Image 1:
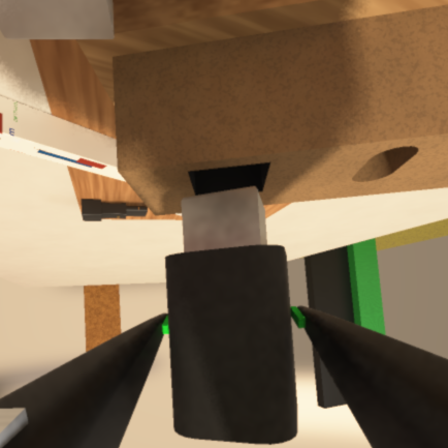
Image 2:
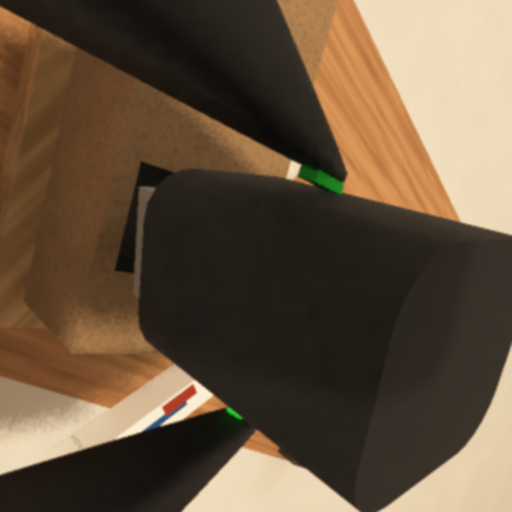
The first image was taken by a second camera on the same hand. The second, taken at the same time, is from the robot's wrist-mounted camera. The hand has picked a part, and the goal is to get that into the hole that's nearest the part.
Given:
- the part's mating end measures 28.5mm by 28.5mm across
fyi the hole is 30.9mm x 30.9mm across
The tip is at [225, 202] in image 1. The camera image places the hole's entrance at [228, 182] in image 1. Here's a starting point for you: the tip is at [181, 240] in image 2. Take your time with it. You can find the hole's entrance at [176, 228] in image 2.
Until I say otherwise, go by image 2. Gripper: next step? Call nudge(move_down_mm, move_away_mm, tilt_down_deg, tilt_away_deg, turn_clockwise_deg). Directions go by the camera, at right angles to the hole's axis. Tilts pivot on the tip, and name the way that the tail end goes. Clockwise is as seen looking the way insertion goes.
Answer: nudge(-2.4, 2.6, 0, -1, 11)
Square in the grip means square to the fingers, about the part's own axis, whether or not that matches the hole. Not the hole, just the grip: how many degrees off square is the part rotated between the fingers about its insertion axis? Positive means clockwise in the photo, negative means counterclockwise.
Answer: -11.5°
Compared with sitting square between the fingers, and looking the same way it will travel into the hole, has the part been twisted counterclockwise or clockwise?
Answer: counterclockwise
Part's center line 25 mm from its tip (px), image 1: [229, 263]
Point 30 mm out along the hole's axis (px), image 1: [234, 253]
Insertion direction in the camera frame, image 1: [-0.06, -0.99, 0.08]
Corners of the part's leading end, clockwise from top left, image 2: [139, 188], [226, 193], [216, 281], [133, 290]
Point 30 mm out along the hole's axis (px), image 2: [236, 254]
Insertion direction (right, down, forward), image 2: [-0.69, -0.33, 0.65]
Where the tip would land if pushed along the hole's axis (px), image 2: [165, 232]
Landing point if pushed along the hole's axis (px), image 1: [224, 180]
